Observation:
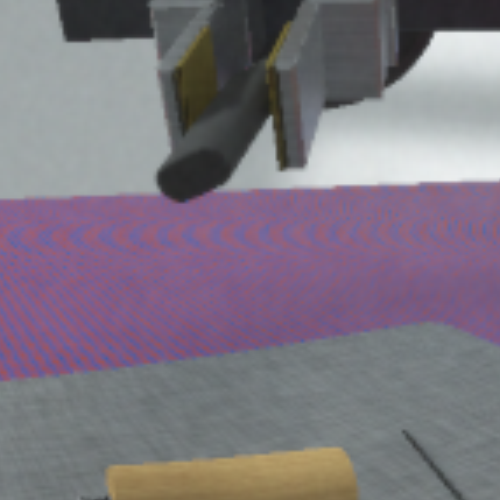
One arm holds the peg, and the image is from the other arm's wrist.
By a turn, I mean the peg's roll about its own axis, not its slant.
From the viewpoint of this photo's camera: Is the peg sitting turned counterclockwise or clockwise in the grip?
counterclockwise
